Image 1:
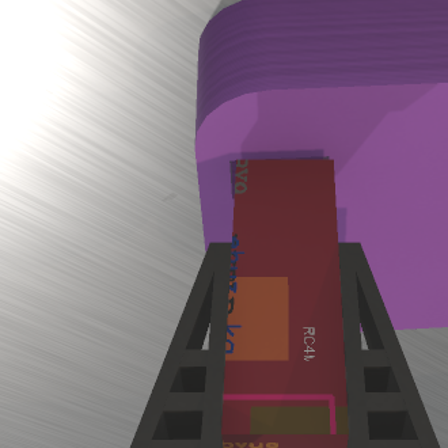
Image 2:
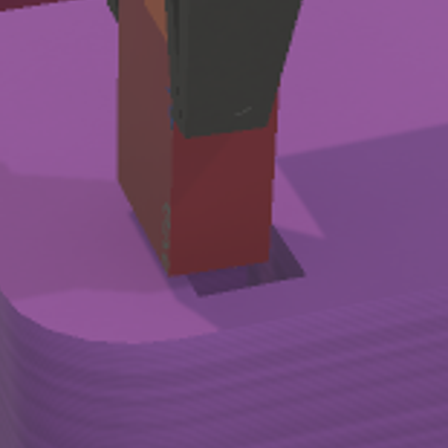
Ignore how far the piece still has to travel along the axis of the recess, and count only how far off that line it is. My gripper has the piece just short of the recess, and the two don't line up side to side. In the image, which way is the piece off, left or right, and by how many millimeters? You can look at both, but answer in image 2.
Left, 2.7 mm
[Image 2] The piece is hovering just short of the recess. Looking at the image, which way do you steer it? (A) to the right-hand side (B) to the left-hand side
A
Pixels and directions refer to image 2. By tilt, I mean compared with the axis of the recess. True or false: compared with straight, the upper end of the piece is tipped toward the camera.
True
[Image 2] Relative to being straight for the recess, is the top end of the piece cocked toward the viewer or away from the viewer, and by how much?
Toward the viewer, 2.4°
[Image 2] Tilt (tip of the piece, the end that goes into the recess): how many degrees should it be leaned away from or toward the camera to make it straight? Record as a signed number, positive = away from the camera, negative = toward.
-2.4°
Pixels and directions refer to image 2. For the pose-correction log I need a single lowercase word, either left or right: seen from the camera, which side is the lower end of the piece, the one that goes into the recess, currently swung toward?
left
